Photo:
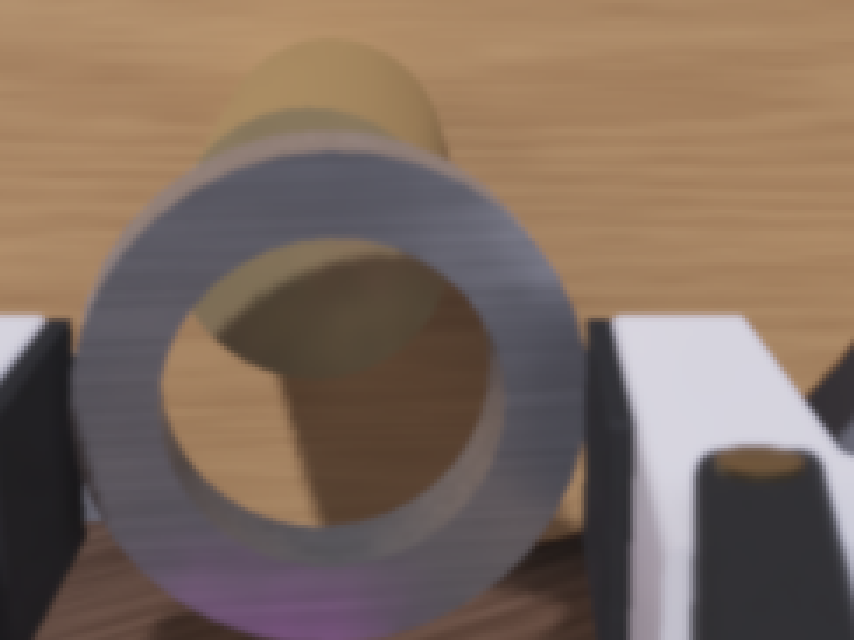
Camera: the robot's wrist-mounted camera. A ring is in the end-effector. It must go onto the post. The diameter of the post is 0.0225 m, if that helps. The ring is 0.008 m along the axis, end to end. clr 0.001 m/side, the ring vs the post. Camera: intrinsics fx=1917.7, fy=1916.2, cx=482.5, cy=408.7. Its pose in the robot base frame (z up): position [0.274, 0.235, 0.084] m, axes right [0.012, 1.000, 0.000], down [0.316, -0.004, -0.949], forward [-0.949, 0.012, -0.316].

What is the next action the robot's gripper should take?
Tilt the ring's rear end 6° to the left, pivoting on its leading end. Shift the ring 1.7 mm to the left and 6.4 mm toward the top of the picture. Then slide it straight on.

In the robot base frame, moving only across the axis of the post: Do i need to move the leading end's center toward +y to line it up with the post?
no

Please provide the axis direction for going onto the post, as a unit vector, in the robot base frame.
[-1.00, -0.02, 0.00]

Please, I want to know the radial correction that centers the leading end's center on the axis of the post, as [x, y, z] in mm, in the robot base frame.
[0.0, -1.7, 6.4]
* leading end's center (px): x=327, y=373
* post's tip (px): x=311, y=246
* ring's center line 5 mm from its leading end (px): x=331, y=394
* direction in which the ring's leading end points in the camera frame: [-0.14, -0.32, 0.94]

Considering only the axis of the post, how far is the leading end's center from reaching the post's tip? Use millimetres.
Hard to tell from nearly end-on: about 3 to 20 mm. A look from the side would settle it.
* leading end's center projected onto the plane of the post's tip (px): x=334, y=322
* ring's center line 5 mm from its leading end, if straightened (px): x=324, y=394
